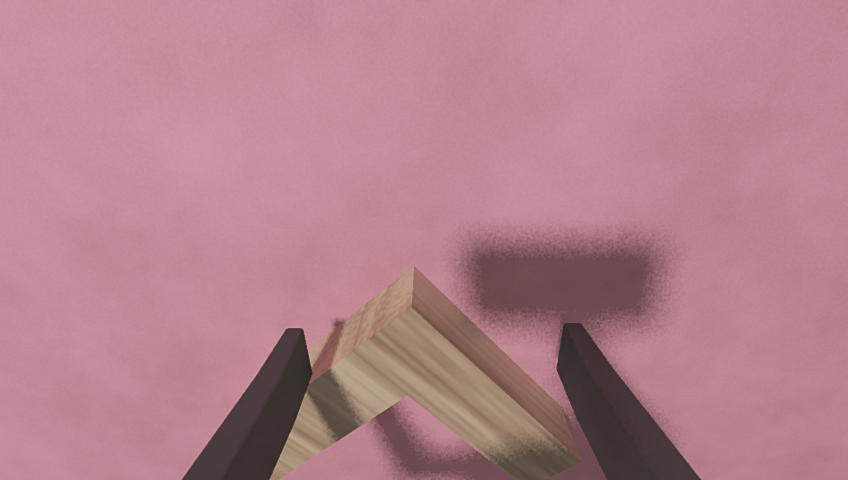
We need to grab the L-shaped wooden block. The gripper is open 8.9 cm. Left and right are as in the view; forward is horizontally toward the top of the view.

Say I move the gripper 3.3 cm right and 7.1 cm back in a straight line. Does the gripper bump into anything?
Yes.
